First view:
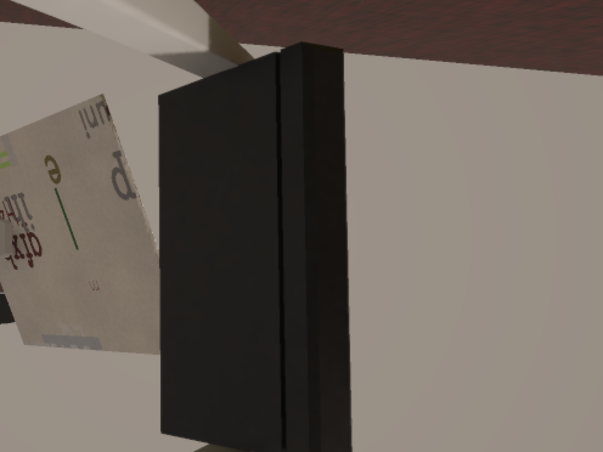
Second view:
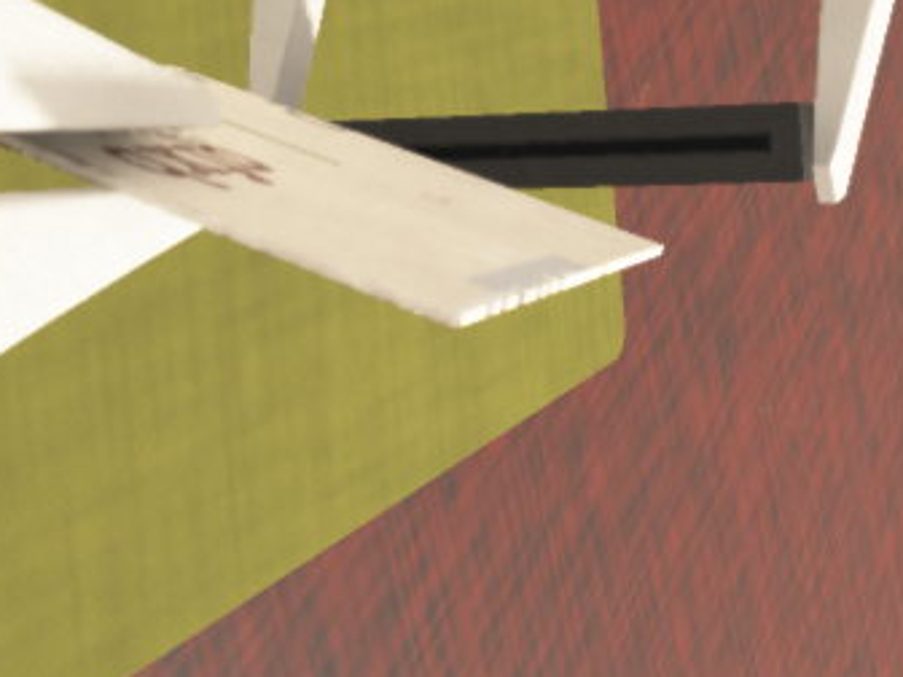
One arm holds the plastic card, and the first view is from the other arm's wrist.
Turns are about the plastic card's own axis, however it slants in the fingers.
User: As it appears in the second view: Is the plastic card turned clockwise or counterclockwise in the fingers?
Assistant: clockwise

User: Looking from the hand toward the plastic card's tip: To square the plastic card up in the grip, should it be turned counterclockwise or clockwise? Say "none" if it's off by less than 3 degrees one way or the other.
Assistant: counterclockwise
